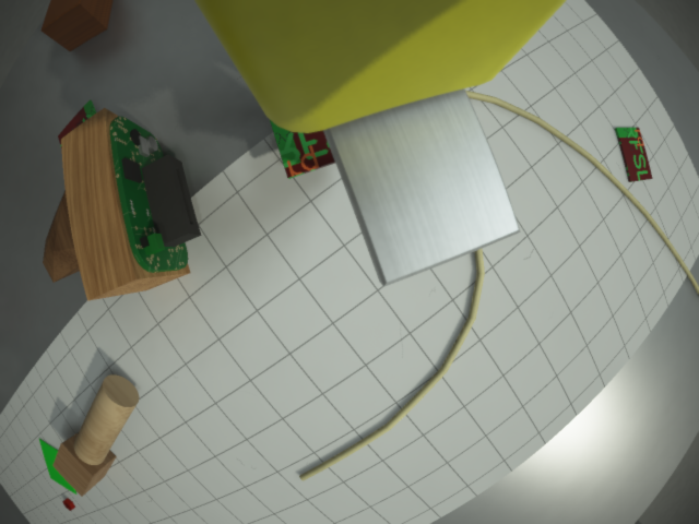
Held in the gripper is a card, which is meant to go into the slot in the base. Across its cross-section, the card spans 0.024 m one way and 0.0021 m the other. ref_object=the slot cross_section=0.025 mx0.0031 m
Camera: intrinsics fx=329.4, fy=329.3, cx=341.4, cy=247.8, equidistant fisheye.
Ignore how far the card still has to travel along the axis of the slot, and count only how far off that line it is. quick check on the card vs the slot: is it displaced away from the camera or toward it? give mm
toward the camera, 5.7 mm
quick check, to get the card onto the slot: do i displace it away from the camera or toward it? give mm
away from the camera, 5.7 mm
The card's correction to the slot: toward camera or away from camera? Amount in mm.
Away from camera, 5.7 mm.
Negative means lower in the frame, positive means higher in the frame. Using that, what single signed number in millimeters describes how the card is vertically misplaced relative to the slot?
+2.3 mm
